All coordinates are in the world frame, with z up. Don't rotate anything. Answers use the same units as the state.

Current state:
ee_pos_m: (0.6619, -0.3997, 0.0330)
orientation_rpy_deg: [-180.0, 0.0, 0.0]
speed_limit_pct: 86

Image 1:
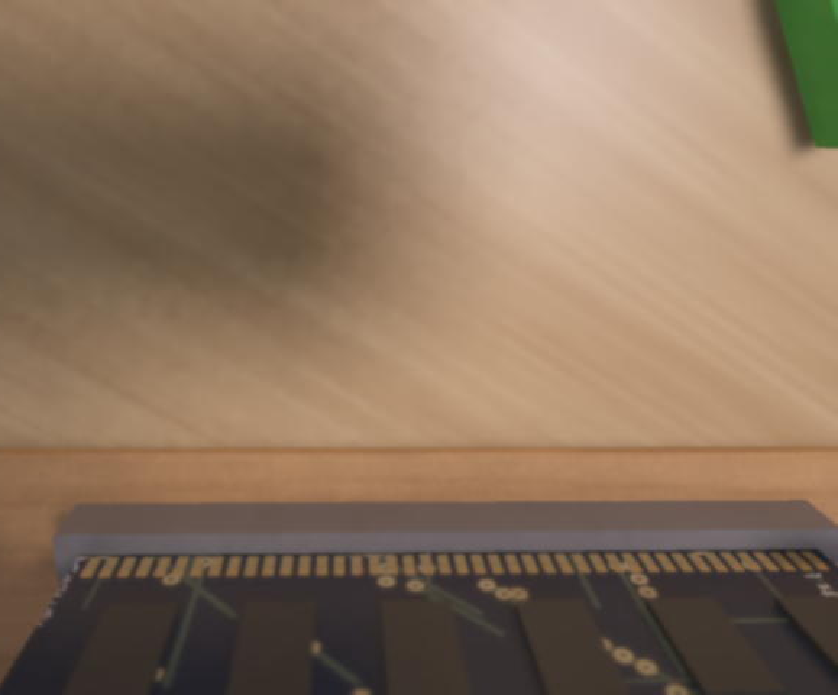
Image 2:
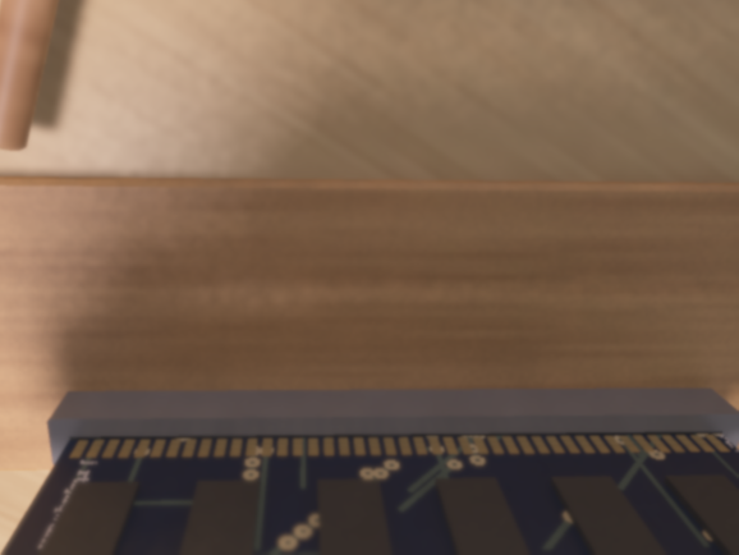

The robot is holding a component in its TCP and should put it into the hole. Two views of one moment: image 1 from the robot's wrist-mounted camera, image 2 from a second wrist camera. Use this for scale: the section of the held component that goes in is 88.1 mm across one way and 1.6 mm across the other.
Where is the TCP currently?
(0.6619, -0.3997, 0.0330)
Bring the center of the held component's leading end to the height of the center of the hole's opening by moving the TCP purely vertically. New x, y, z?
(0.6619, -0.3997, 0.0328)
